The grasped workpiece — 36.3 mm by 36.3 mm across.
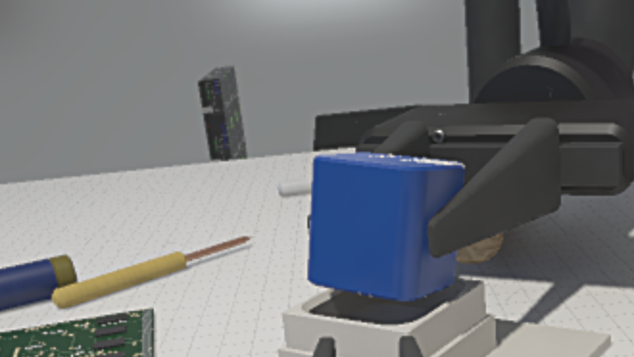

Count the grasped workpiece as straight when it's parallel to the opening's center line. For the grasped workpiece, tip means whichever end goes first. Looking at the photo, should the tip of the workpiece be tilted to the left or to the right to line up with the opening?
To the right.
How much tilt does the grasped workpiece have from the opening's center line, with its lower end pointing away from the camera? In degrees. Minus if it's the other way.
-6
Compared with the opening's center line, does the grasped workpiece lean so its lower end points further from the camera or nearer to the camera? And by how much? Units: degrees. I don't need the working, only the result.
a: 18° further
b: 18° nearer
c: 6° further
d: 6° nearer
d
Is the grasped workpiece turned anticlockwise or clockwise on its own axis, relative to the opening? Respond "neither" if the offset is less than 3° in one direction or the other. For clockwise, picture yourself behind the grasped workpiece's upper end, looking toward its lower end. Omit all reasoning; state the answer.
anticlockwise
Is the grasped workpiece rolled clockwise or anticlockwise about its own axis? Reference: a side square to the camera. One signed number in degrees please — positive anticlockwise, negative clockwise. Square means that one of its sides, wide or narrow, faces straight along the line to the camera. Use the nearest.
-27
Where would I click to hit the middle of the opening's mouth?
[384, 295]
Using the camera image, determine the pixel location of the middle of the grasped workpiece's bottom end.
[381, 283]
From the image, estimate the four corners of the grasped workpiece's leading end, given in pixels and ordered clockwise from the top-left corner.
[302, 283], [359, 267], [456, 284], [407, 303]
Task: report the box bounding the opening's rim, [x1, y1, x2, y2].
[297, 271, 468, 325]
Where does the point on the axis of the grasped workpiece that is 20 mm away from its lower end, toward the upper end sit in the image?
[386, 217]
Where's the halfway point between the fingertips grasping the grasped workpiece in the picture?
[369, 237]
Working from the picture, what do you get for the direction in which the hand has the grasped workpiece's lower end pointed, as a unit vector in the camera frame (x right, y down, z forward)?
[-0.07, 0.96, 0.27]
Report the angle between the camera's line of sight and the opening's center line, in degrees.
71
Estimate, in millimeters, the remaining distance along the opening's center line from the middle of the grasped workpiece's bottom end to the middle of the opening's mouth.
4.3 mm
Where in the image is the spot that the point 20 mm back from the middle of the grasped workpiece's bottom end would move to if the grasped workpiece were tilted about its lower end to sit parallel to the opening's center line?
[375, 219]
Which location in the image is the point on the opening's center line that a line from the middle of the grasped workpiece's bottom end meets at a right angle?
[383, 282]
